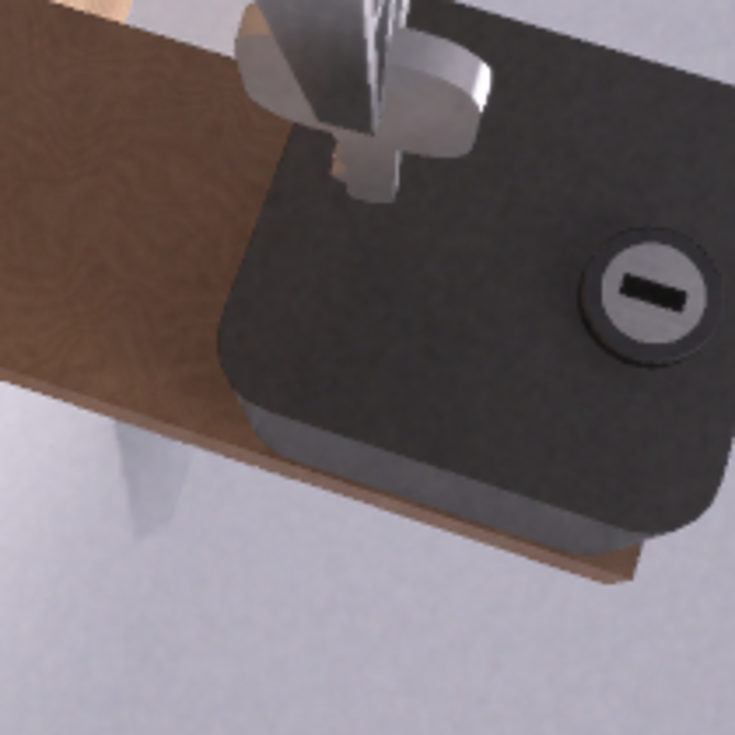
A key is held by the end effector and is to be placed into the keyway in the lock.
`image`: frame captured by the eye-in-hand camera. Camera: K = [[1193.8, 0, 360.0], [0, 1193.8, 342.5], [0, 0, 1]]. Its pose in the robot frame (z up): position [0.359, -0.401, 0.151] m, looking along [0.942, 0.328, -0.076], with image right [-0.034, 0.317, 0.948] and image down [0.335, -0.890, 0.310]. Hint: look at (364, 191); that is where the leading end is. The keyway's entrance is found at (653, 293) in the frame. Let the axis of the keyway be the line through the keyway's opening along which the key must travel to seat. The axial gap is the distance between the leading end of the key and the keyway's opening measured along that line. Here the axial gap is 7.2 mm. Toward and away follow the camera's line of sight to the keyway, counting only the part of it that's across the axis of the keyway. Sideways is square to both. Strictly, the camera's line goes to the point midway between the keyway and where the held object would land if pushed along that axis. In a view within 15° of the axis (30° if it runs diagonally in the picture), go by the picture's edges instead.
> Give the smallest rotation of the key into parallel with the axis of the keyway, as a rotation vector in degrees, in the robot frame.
[0, -1, -5]
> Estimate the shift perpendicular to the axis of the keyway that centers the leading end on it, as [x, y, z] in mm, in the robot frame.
[-0.1, 1.1, 42.0]
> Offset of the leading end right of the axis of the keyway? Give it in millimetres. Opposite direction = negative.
-41.9
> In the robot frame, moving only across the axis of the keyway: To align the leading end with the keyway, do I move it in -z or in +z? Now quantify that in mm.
+z, 42.0 mm
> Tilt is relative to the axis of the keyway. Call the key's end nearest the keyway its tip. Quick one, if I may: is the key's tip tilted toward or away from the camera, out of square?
Away
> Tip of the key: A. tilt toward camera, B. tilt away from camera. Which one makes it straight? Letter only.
A
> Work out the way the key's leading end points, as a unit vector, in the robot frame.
[0.98, 0.20, -0.02]
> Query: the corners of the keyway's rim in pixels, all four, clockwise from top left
(624, 272), (688, 292), (682, 314), (618, 293)
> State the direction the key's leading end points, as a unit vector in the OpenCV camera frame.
[0.01, 0.15, 0.99]
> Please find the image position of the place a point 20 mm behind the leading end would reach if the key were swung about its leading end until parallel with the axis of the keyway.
(365, 130)
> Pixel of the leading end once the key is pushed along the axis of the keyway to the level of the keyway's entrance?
(364, 209)
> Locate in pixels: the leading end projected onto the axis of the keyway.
(666, 278)
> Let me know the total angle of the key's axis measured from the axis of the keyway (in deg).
5°
